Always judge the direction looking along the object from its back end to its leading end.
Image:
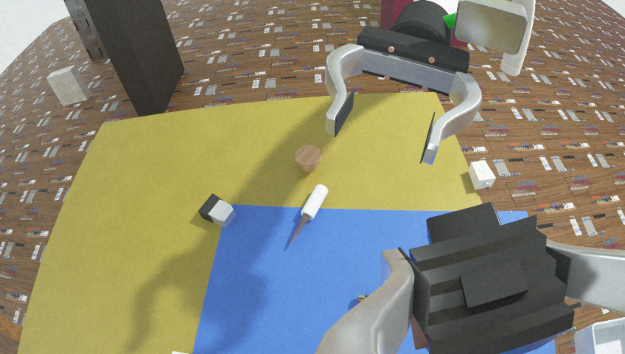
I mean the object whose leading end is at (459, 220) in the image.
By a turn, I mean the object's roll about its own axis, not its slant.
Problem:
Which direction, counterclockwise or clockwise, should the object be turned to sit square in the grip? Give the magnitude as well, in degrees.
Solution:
clockwise, 17 degrees
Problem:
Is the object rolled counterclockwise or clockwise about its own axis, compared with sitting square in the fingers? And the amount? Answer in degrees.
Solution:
counterclockwise, 17 degrees
